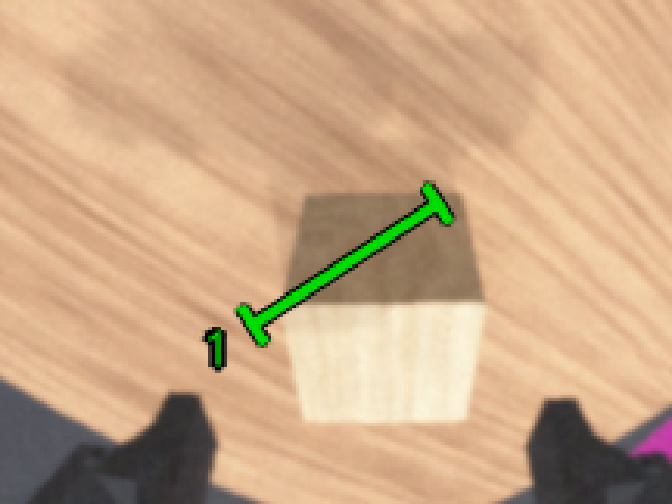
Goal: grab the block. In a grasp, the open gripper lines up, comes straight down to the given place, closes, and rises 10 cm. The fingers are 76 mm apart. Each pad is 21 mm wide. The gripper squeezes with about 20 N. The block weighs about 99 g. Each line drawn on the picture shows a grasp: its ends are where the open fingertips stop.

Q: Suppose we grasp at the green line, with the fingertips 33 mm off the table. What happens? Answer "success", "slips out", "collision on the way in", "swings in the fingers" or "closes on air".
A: slips out
